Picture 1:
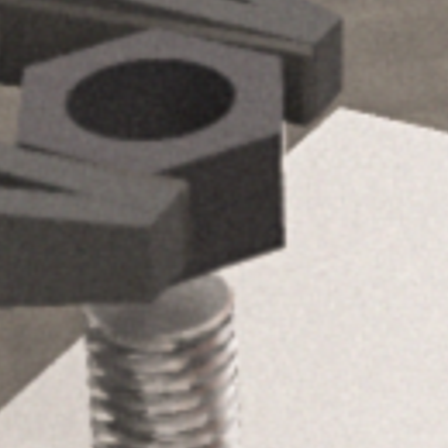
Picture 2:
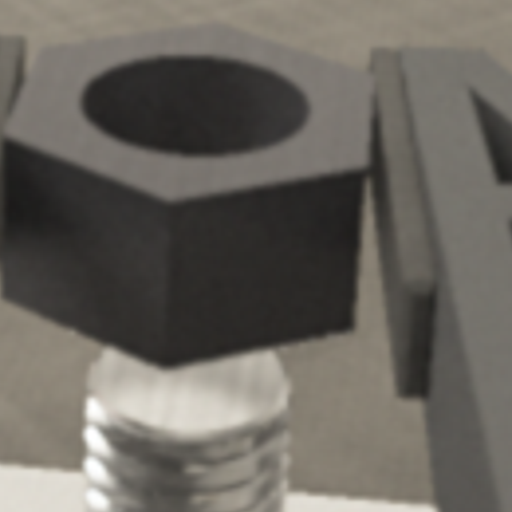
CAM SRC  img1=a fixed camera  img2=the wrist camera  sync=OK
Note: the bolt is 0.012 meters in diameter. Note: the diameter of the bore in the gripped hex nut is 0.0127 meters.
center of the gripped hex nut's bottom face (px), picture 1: [156, 216]
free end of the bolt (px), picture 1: [157, 296]
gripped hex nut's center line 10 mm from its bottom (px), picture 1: [150, 101]
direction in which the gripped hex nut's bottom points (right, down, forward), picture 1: [0.13, 0.83, 0.55]
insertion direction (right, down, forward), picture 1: [0.12, 0.83, 0.54]
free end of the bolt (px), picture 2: [189, 375]
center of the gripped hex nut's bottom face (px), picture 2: [188, 267]
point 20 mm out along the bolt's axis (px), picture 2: [201, 56]
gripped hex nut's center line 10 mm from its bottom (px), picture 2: [195, 106]
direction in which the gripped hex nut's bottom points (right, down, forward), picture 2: [-0.04, 0.94, 0.33]
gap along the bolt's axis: 7.0 mm
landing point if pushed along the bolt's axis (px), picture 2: [184, 374]
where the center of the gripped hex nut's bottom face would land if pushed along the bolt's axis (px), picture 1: [160, 294]
